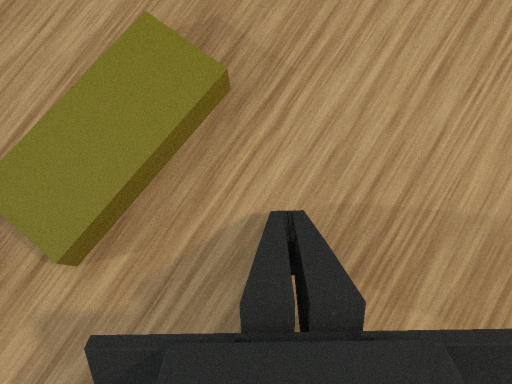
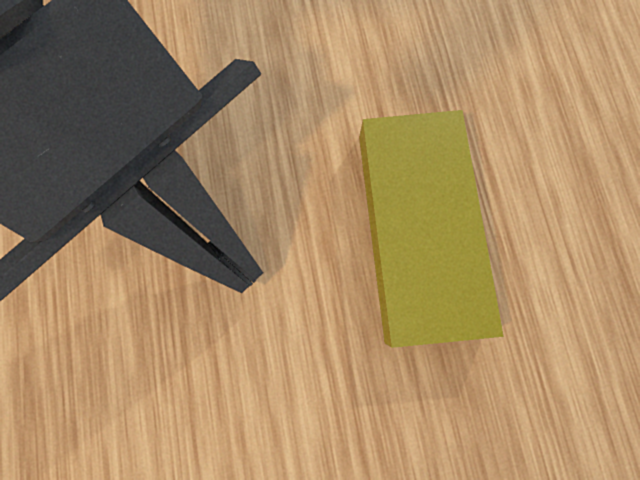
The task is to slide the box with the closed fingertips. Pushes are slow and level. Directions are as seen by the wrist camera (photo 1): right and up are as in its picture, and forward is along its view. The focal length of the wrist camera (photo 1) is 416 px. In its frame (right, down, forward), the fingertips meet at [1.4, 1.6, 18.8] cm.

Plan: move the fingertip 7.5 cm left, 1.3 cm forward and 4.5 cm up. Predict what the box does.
It slides, and turns counterclockwise by about 15° (seen from above).

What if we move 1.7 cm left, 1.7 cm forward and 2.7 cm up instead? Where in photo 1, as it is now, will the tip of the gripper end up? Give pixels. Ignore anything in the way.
[250, 169]
